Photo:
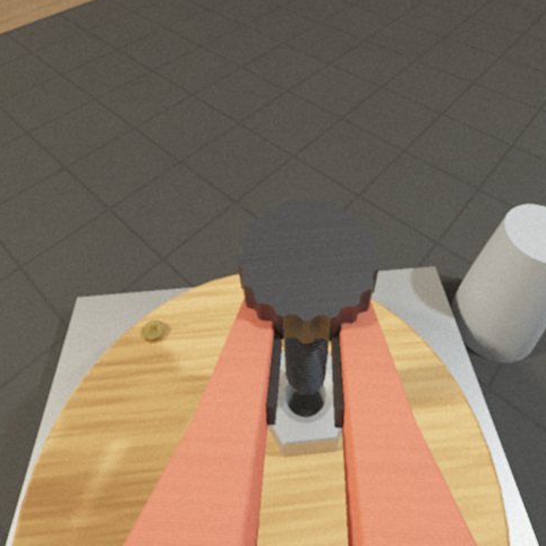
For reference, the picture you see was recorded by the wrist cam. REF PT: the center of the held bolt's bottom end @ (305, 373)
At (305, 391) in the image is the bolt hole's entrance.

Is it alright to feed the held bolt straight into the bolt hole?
Yes. It's lined up and straight, so slide it straight in.
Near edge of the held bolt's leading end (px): (305, 394)
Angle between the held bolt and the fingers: 68°
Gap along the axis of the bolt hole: 11 mm
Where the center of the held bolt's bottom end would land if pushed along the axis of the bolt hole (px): (305, 391)
